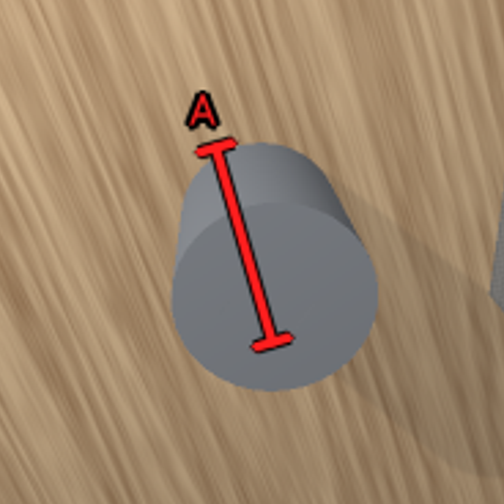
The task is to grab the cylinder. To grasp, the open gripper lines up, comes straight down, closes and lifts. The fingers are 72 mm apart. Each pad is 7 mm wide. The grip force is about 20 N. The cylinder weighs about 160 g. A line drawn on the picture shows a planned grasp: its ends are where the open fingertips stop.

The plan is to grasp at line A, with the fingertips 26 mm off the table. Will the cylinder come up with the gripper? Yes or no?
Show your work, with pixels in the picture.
Open fingertips: [215, 147] and [272, 342]
Way in: clear.
The fingers overlap it by 42 mm from their tips.
Width at the pads: 56 mm
Once gripped, the pads press on it about 5° from head-on.
Weight: about 160 g
Center of mass: [266, 254], 6 mm horizontally from the middle of where it's gripped
The pads can hold that.
Answer: Yes
